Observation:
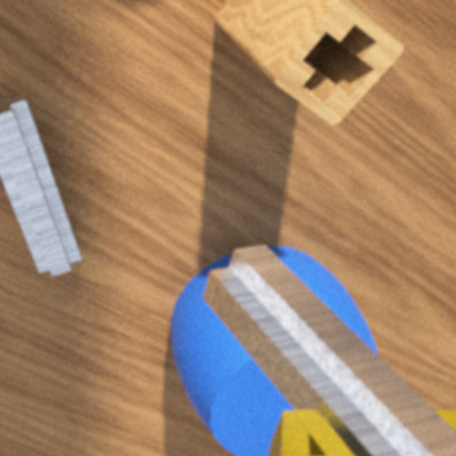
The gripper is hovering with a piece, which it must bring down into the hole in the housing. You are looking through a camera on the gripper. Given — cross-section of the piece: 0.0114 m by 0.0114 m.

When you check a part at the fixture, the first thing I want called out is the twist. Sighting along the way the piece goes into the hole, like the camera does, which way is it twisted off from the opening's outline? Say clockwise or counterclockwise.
counterclockwise
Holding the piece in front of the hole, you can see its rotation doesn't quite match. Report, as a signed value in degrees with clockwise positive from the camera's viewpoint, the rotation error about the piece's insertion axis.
-29 degrees
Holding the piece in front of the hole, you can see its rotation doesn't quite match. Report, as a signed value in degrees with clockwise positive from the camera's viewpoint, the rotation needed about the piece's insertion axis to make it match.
+29 degrees
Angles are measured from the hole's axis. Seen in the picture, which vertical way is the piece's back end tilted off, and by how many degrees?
Down, 3°
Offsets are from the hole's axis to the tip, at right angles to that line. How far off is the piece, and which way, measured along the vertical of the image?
21.6 mm toward the bottom
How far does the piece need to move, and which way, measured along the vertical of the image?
21.6 mm toward the top
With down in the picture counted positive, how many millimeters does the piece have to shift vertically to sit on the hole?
-21.6 mm
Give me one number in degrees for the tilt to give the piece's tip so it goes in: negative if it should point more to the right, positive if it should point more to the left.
-16°
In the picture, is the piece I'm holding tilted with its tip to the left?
Yes
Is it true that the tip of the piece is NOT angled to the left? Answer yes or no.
no
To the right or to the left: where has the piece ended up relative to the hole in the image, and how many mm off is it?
To the left, 21.2 mm
